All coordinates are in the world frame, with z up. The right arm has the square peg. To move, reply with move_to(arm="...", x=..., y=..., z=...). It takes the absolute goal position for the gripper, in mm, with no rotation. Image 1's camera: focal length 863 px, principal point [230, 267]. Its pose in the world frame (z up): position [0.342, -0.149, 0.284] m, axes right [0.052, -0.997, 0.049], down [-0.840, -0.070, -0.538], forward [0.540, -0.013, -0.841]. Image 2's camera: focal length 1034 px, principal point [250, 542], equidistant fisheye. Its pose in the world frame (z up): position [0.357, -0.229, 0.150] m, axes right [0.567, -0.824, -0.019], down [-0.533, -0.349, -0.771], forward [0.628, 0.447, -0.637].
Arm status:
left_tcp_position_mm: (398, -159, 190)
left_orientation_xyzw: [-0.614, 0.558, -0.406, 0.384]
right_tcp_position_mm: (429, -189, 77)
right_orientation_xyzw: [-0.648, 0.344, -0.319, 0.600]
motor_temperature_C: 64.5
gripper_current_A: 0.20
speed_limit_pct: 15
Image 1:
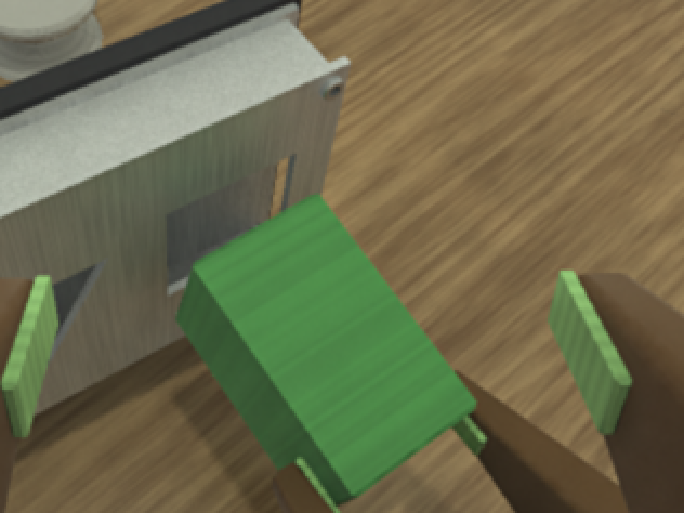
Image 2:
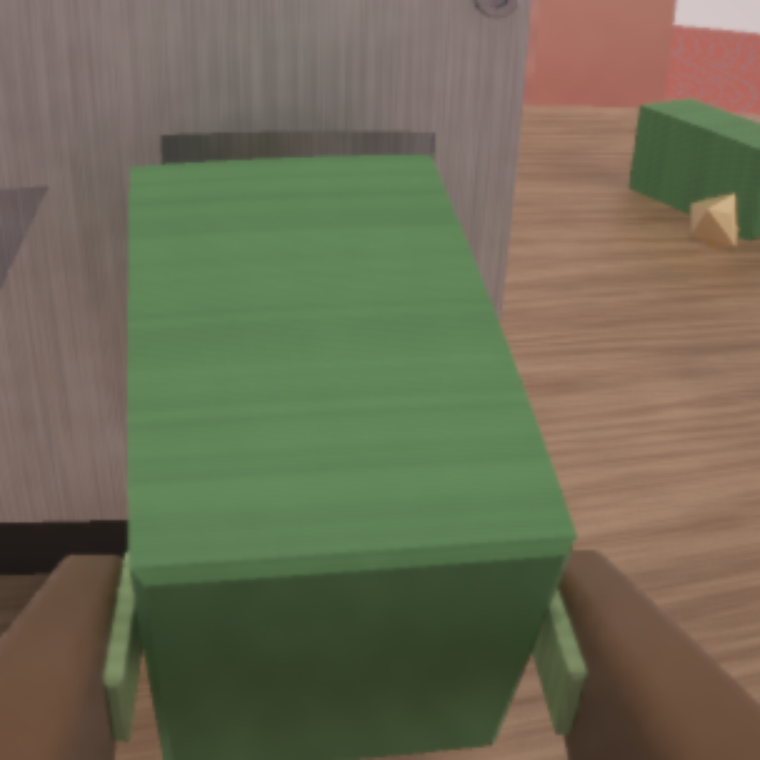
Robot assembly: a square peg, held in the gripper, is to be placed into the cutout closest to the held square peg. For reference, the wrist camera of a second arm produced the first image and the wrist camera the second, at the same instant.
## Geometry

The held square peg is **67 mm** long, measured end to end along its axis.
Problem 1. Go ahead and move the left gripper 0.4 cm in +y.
move_to(arm="left", x=398, y=-155, z=190)
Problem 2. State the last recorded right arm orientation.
[-0.648, 0.344, -0.319, 0.600]
